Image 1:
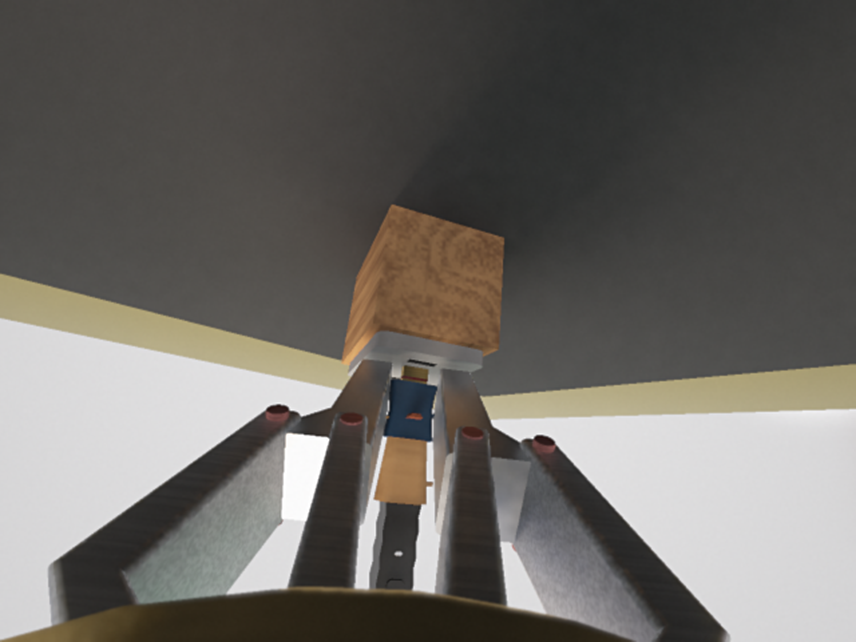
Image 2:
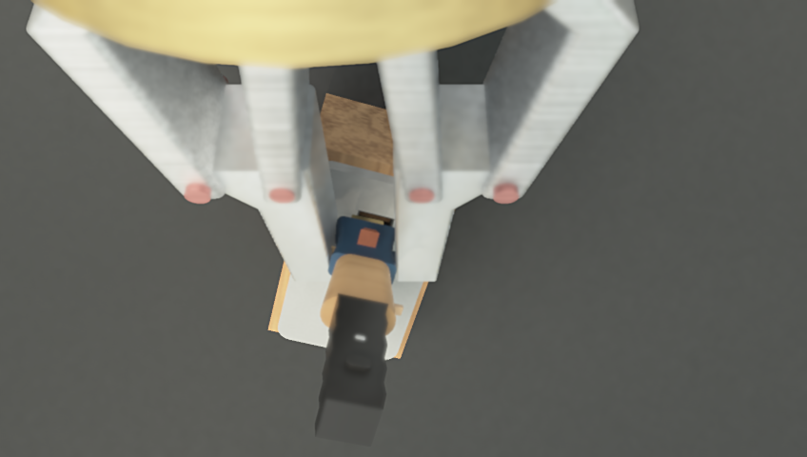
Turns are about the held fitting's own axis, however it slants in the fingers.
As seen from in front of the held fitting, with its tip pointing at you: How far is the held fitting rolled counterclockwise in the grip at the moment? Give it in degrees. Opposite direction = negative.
14

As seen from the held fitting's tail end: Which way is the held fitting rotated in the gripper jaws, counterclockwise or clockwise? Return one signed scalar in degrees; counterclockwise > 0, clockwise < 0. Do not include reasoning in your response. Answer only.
-14
